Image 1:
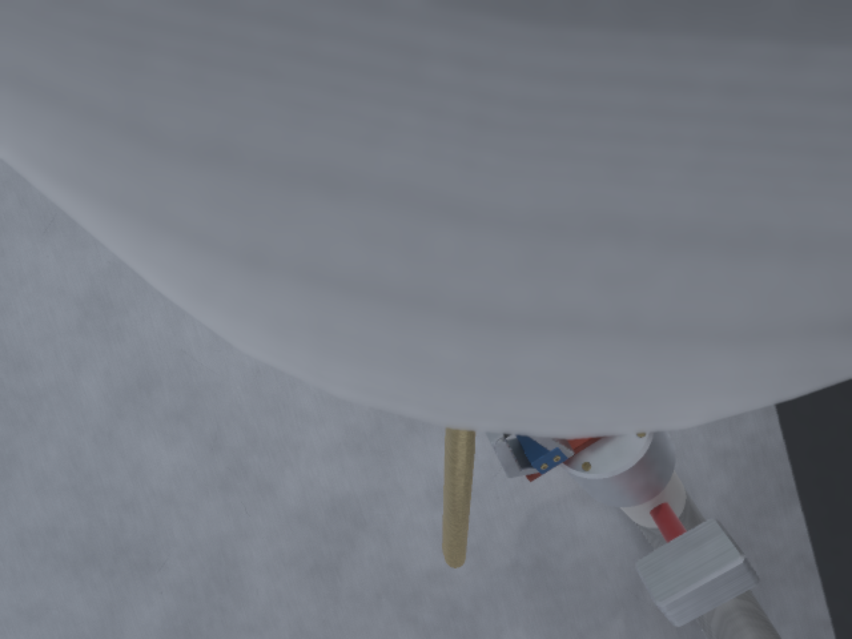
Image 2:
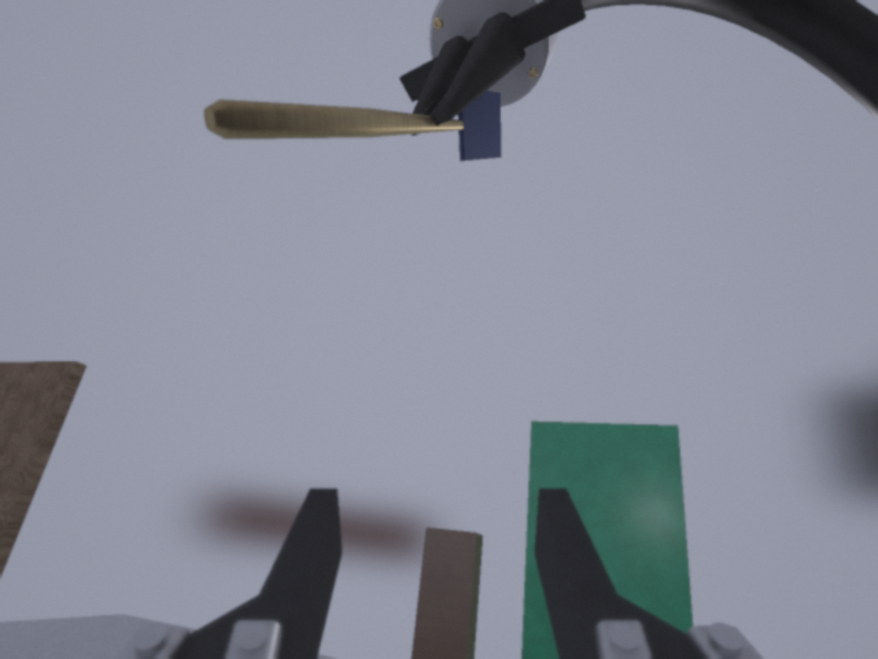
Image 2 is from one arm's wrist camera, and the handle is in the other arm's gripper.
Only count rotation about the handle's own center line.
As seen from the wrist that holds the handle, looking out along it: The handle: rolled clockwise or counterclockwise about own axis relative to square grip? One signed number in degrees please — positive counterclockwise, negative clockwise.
15

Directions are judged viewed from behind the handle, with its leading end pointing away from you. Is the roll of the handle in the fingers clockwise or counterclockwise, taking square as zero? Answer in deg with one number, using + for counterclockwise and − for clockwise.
15

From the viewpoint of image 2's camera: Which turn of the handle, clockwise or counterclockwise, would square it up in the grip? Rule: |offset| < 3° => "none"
Counterclockwise

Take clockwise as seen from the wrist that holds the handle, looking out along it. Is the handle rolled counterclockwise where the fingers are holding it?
Yes
